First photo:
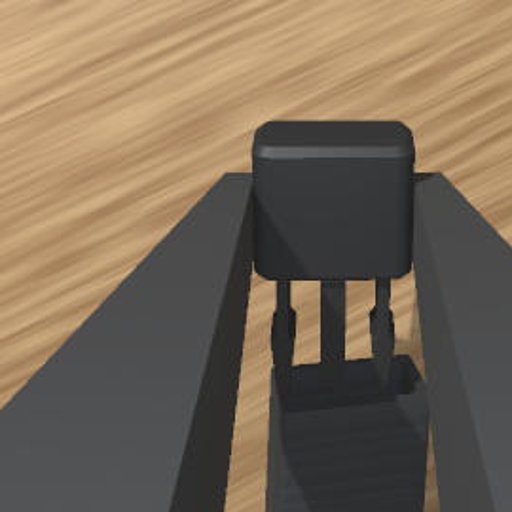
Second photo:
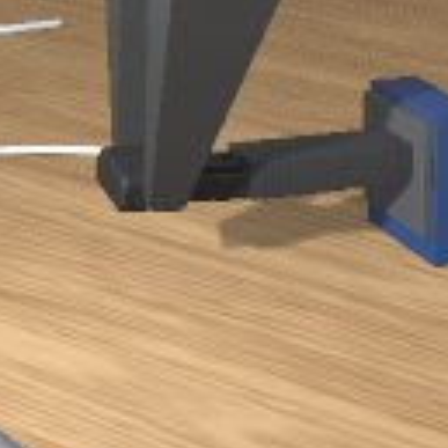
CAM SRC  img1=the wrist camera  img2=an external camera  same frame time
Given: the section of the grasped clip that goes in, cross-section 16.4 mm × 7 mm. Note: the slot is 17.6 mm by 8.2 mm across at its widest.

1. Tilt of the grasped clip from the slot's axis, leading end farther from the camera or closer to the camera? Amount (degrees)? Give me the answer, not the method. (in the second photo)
Farther, 5°

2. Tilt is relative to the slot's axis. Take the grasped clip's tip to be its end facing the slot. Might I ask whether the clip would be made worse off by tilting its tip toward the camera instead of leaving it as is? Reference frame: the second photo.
No

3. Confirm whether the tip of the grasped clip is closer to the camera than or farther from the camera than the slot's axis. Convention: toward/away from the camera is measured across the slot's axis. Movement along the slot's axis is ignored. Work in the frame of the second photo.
Closer

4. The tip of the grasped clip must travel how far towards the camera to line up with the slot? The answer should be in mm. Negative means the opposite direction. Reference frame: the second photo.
-2.3

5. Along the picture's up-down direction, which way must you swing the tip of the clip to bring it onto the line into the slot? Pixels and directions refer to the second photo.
Upward

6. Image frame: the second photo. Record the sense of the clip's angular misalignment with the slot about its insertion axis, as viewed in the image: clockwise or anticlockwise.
clockwise

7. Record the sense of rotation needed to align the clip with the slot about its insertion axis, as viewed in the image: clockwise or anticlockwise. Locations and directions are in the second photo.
anticlockwise

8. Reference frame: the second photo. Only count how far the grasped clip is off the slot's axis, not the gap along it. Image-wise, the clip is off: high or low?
Low

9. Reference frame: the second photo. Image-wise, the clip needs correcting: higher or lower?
Higher
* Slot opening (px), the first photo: [349, 382]
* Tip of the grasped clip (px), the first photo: [332, 375]
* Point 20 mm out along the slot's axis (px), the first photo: [357, 243]
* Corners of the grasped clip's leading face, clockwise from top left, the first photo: [279, 359], [385, 358], [388, 392], [276, 393]
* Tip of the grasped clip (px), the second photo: [238, 174]
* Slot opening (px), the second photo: [239, 171]
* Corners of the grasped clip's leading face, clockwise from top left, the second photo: [230, 149], [251, 175], [246, 199], [225, 173]
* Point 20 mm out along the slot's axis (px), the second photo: [165, 179]
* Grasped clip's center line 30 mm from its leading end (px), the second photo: [129, 178]
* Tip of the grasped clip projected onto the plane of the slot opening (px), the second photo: [242, 174]
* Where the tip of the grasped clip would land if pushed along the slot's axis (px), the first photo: [332, 383]

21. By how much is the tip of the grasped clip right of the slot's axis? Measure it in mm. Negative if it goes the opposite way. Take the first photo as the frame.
-2.4

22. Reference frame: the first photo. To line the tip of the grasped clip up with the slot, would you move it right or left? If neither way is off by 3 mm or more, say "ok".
ok

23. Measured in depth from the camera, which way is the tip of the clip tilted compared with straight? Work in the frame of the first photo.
Away from the camera

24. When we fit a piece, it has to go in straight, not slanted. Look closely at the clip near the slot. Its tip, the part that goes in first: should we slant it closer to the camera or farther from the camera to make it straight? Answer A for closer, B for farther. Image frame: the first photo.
A
